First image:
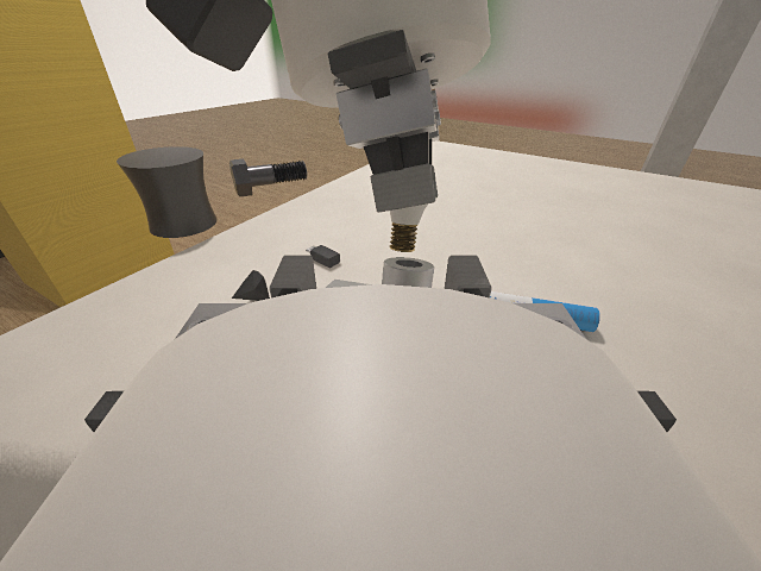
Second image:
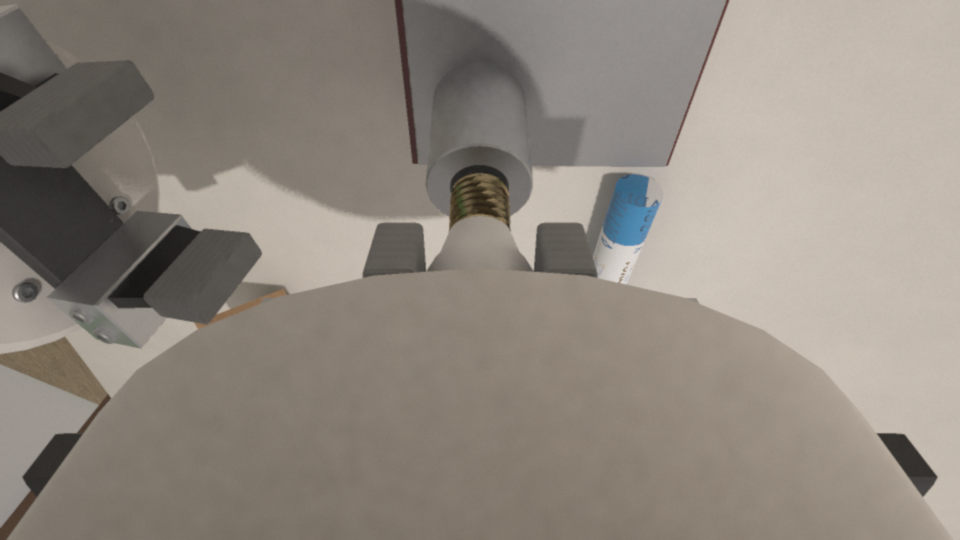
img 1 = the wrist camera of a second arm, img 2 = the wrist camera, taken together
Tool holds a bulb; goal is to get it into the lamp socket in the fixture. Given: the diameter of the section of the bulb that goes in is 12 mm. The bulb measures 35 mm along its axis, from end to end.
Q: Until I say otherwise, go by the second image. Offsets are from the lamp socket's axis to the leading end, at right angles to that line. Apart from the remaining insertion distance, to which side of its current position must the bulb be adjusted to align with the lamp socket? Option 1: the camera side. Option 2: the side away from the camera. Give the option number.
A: 2
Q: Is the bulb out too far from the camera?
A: No
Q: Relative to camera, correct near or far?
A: Far
